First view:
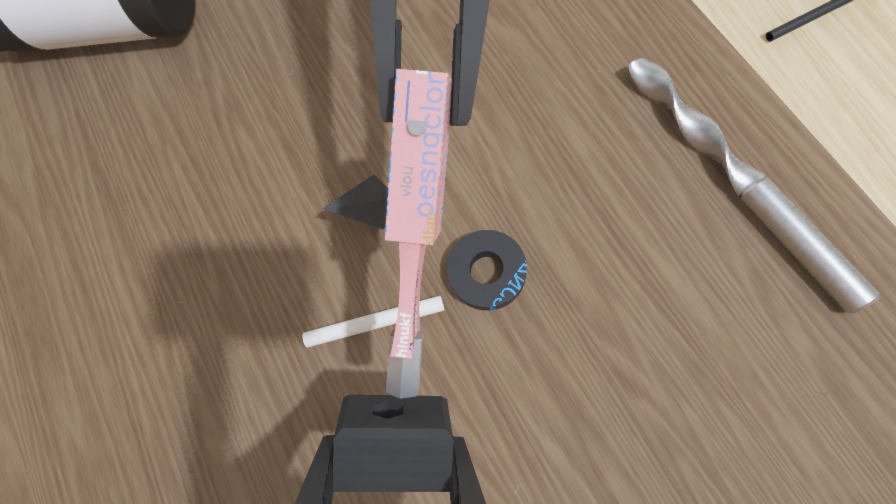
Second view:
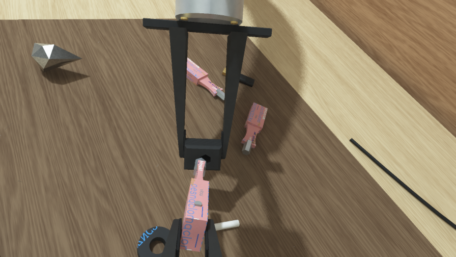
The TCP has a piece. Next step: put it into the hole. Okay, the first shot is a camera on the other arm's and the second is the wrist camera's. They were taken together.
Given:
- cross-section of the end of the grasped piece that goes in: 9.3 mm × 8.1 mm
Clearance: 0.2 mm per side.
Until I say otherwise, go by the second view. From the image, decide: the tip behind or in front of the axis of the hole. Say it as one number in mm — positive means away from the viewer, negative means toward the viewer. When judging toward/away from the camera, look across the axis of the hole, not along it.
0

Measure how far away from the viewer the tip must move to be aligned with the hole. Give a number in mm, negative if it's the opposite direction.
0

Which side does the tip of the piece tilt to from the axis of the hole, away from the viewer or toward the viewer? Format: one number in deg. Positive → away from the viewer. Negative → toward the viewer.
0

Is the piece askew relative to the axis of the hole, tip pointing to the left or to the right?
Right

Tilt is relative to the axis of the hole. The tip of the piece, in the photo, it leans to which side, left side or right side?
right

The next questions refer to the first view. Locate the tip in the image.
(402, 391)

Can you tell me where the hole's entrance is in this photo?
(387, 409)

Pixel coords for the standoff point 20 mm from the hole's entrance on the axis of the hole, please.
(390, 338)

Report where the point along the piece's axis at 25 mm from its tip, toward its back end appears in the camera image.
(409, 300)

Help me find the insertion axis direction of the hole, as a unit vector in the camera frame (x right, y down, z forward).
[-0.05, 0.98, 0.20]

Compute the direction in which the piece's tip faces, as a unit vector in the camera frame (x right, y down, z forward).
[-0.09, 0.98, 0.20]

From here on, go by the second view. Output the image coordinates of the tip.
(200, 162)

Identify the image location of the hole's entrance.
(205, 159)

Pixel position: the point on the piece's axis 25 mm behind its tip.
(198, 179)

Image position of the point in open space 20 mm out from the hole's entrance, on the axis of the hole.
(205, 172)

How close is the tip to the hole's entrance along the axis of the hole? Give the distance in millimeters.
5 mm

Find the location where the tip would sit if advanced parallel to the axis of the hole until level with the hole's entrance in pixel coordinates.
(200, 159)

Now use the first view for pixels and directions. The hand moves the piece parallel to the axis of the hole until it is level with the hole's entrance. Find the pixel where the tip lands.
(401, 410)

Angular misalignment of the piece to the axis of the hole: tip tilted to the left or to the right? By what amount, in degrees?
2° left

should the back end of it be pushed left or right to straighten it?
left
